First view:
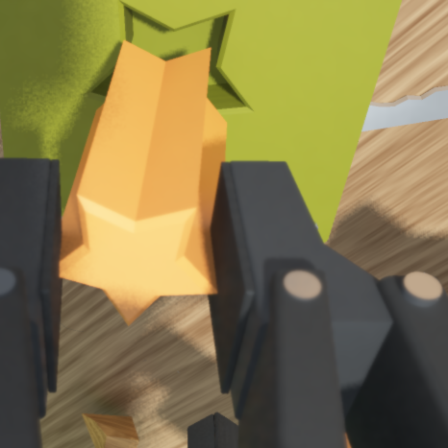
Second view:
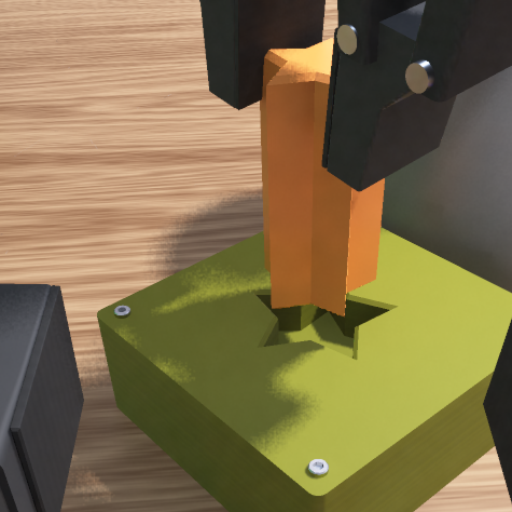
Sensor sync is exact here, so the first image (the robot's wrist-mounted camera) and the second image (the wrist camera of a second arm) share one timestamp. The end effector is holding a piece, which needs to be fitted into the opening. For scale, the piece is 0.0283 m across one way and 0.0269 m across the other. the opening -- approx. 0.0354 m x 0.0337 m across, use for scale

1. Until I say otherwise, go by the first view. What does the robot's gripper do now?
It's lined up and straight, so push it straight in.
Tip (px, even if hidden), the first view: [163, 94]
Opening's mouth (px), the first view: [169, 78]
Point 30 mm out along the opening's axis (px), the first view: [156, 153]
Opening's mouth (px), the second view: [318, 312]
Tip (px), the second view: [316, 287]
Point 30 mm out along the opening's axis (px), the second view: [321, 205]
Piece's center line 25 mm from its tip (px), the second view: [318, 195]
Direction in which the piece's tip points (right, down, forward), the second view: [0.03, 0.73, 0.68]
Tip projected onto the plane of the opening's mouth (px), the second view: [315, 311]
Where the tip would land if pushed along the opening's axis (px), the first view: [166, 78]
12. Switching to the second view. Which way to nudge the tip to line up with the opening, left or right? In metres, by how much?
0.0007 m right
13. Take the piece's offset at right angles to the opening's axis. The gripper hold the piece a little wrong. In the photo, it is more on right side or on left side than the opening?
Left side
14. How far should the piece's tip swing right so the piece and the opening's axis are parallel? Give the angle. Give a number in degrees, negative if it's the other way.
0
